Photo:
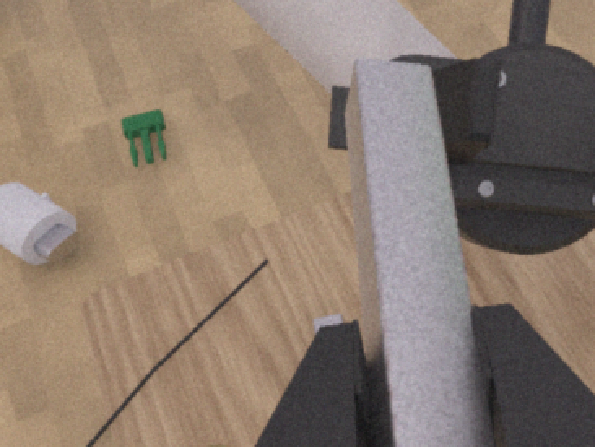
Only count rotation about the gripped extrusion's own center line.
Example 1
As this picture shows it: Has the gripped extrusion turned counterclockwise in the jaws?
No
